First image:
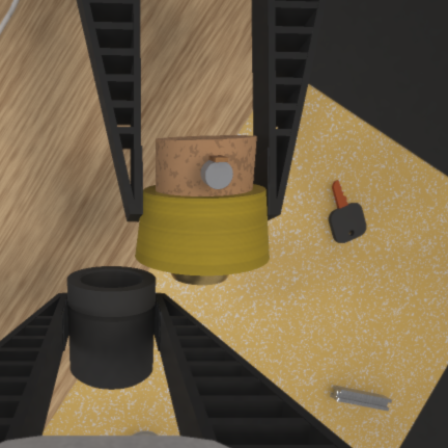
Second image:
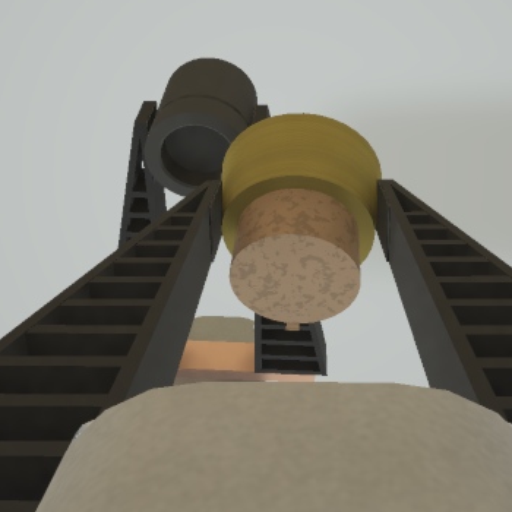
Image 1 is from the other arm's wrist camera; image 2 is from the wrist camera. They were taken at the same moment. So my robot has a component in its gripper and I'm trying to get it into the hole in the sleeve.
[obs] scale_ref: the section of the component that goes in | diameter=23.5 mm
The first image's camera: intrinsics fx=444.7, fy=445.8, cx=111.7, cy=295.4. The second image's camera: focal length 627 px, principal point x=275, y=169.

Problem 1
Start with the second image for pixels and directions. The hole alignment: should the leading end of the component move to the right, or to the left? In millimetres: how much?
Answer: Left, 33.3 mm
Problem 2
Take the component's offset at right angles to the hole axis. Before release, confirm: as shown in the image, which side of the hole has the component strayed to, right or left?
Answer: Right
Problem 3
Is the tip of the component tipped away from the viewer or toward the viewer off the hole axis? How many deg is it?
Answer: Toward, 3°
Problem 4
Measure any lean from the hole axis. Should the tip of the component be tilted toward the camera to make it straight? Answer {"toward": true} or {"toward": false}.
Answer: {"toward": false}
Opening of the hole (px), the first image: x=111, y=277
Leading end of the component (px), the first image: x=199, y=275
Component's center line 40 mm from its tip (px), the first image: x=203, y=166
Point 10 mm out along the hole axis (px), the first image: x=111, y=251
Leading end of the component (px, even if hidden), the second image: x=302, y=163
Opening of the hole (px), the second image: x=197, y=158
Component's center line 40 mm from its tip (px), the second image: x=296, y=254
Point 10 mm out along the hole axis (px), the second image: x=192, y=176
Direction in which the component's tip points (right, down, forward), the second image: [0.07, -0.62, 0.78]
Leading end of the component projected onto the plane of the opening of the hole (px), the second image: x=302, y=161
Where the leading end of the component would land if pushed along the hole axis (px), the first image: x=199, y=277
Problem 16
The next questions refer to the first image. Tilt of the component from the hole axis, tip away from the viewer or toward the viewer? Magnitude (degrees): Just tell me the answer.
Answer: Away, 3°
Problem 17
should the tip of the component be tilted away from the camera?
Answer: no
